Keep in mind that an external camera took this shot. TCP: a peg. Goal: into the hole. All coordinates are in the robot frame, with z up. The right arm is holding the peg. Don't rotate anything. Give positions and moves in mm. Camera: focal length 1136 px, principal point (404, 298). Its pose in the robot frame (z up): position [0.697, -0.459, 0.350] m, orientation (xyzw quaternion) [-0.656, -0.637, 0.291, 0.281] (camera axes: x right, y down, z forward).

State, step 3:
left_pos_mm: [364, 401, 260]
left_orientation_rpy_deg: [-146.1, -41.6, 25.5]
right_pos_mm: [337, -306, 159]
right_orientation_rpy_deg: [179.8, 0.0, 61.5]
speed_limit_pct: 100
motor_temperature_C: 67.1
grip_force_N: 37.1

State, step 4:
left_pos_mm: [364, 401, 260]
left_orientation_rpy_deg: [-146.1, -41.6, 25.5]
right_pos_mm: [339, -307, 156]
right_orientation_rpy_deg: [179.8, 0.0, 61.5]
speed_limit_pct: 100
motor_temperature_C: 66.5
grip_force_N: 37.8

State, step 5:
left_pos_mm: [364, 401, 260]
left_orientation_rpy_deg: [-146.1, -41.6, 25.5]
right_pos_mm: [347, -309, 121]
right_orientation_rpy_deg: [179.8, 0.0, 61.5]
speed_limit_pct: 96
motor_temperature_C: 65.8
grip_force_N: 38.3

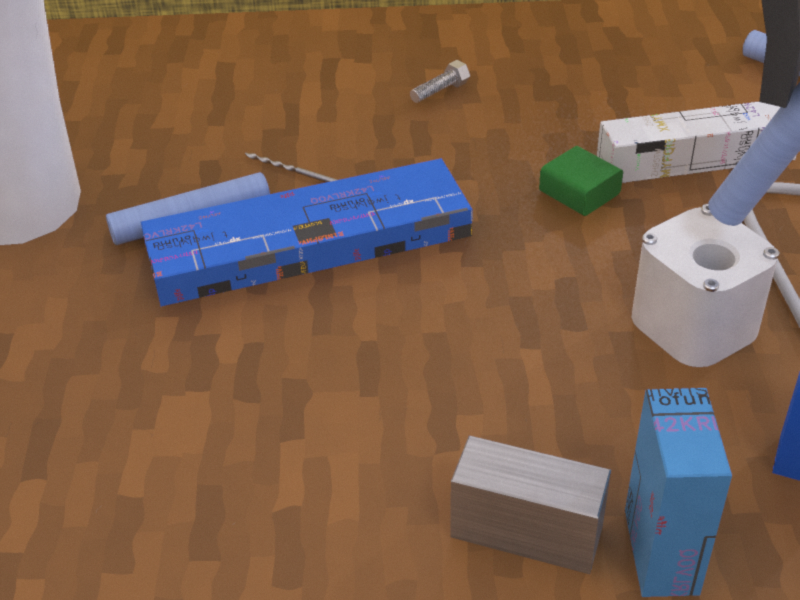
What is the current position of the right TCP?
[347, -309, 121]
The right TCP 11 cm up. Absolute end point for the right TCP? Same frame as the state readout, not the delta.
[347, -309, 231]
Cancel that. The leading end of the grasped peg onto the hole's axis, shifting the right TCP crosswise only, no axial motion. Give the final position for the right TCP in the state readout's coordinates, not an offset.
[352, -311, 121]
